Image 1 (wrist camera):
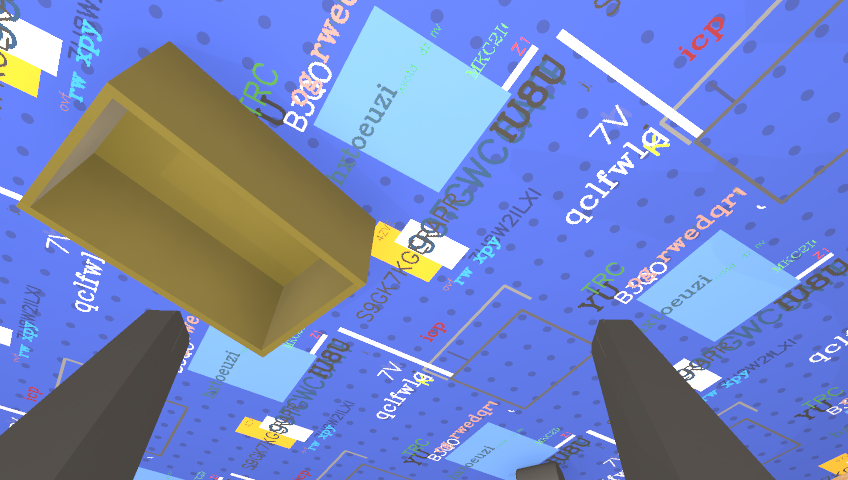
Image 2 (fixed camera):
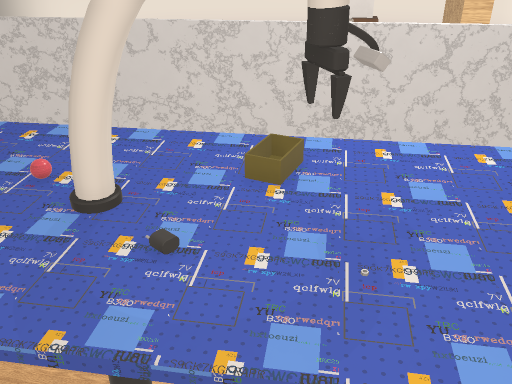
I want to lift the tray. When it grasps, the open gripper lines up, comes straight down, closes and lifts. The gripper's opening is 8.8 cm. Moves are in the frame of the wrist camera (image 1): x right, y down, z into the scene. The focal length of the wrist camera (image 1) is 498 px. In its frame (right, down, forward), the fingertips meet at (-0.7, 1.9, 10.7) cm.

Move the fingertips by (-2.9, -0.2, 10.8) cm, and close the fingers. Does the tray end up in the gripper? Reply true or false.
false
